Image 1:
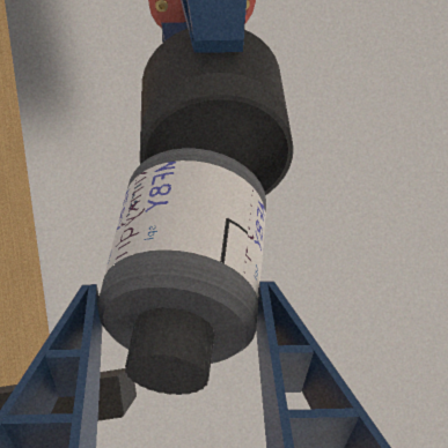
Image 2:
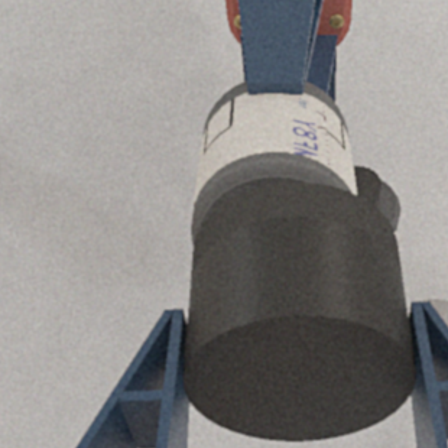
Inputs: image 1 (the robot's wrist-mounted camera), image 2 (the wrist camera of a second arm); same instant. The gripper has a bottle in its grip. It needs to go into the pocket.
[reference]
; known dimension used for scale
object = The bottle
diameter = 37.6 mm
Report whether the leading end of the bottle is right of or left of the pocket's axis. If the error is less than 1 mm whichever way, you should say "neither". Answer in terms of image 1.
left

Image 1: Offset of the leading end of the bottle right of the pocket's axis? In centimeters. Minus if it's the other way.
-0.6
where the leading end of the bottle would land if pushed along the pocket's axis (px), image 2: (276, 277)
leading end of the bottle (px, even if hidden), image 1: (197, 197)
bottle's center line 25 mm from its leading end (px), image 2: (276, 178)
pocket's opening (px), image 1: (216, 159)
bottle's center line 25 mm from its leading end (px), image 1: (184, 269)
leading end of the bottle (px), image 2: (276, 242)
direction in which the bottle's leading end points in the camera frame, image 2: [0.03, 0.70, -0.71]

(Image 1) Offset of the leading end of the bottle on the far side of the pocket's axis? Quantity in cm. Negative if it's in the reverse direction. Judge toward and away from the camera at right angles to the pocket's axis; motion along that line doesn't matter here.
0.4
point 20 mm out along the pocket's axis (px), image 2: (293, 191)
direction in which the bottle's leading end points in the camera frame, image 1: [0.14, -0.82, 0.56]
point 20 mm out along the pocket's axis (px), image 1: (220, 213)
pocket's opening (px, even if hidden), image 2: (295, 259)
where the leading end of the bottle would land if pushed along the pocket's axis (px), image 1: (195, 170)
